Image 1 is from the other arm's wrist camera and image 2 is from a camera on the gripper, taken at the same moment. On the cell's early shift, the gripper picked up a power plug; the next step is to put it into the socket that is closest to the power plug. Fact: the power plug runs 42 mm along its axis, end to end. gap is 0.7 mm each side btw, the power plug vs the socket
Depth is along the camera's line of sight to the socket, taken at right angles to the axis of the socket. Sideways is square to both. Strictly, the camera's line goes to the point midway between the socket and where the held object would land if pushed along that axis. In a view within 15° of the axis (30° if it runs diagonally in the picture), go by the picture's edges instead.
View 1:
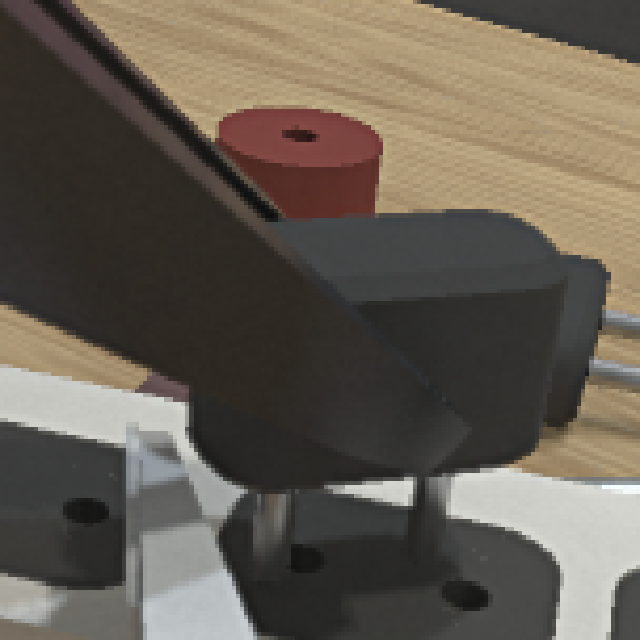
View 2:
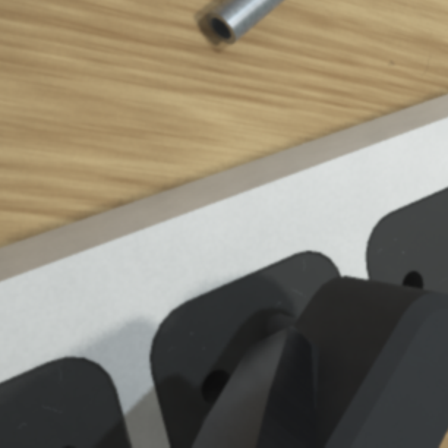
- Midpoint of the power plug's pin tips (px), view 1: (345, 567)
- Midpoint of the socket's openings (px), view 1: (382, 576)
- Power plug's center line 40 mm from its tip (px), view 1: (388, 255)
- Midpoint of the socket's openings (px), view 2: (264, 362)
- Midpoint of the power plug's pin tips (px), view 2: (243, 373)
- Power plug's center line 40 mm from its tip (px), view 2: (397, 429)
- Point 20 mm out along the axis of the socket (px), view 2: (333, 385)
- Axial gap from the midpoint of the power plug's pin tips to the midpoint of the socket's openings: 0.1 mm
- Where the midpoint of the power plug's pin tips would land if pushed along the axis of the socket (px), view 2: (243, 373)
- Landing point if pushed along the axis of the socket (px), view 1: (345, 568)
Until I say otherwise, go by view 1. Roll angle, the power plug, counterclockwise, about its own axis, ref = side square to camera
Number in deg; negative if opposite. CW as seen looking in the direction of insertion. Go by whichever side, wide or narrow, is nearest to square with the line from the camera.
27
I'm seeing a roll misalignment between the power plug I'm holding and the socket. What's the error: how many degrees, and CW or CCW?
33° CCW
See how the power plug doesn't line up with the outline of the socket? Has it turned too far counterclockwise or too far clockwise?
counterclockwise
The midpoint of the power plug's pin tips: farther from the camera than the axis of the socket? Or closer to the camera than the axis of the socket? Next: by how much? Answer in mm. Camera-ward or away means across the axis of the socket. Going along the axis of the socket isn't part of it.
Farther, 0.4 mm
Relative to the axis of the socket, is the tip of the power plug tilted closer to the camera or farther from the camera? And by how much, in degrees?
0 degrees
